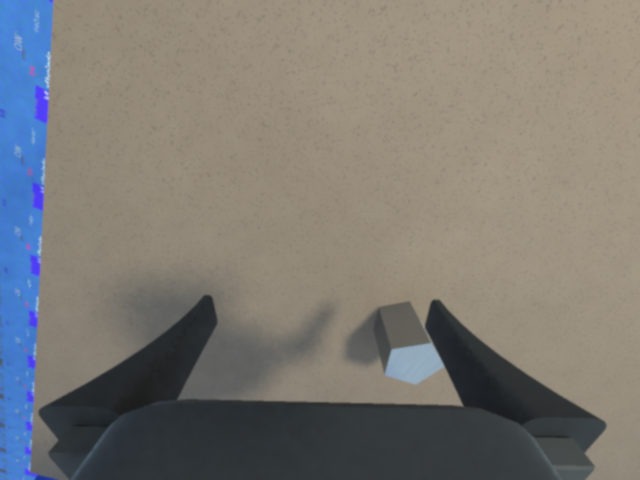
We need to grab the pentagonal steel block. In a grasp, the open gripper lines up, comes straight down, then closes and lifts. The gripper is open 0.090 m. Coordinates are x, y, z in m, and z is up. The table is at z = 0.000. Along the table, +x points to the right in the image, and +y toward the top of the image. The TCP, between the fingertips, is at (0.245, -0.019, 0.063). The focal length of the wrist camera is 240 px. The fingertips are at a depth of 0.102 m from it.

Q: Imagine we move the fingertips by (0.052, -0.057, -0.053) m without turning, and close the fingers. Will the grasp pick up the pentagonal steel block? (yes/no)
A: yes

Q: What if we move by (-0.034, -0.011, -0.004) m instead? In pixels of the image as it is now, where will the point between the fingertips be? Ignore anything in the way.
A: (247, 323)

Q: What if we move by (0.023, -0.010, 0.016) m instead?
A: (380, 360)

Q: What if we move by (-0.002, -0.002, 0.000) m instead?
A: (316, 314)
